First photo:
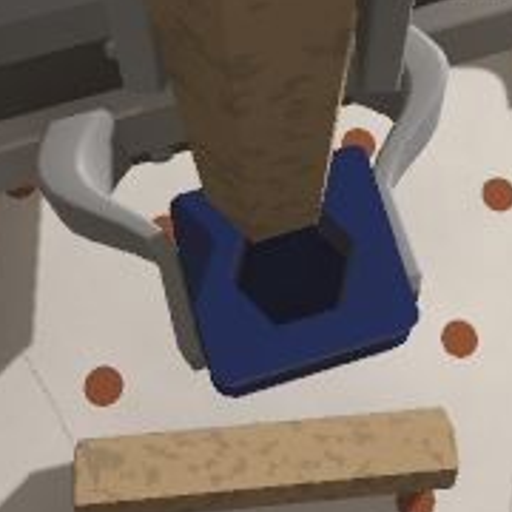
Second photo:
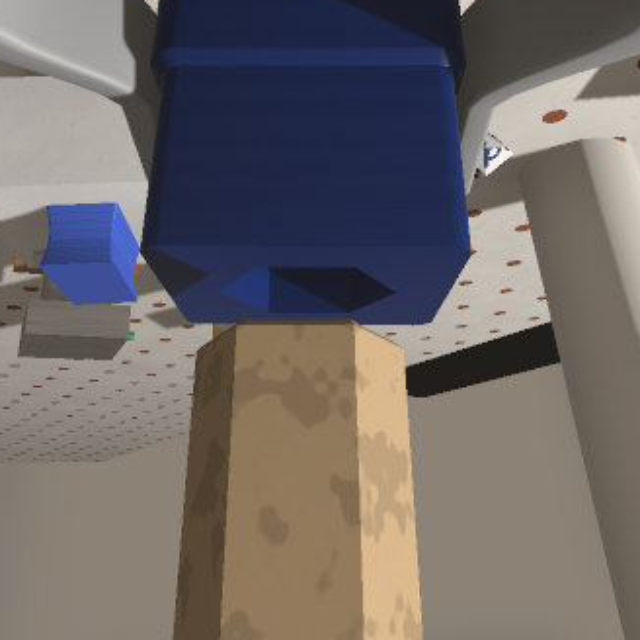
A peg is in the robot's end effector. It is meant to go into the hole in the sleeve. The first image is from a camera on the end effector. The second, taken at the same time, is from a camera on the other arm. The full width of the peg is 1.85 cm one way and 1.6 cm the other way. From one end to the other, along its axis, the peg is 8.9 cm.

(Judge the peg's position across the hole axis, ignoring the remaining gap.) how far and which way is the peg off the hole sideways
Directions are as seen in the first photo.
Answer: 3 mm left

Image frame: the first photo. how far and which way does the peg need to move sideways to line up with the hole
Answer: 3 mm right

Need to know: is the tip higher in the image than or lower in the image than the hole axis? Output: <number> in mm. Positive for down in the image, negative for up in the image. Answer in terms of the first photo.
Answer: -10

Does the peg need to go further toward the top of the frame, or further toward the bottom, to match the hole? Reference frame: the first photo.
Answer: Further toward the bottom

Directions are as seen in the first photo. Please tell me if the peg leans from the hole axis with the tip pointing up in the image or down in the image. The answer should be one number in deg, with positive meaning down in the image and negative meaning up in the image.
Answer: 1.9

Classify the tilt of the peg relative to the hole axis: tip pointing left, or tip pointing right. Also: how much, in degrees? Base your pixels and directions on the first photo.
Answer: 0.0°
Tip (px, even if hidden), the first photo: (268, 180)
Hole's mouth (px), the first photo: (292, 260)
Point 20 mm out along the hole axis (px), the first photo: (294, 238)
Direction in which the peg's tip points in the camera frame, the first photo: [-0.02, 0.35, 0.94]
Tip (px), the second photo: (299, 343)
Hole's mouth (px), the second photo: (307, 292)
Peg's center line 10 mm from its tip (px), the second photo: (298, 465)
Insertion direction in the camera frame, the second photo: [0.01, -0.89, 0.45]
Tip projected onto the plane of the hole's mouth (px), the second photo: (301, 259)
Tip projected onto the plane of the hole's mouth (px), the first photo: (269, 191)
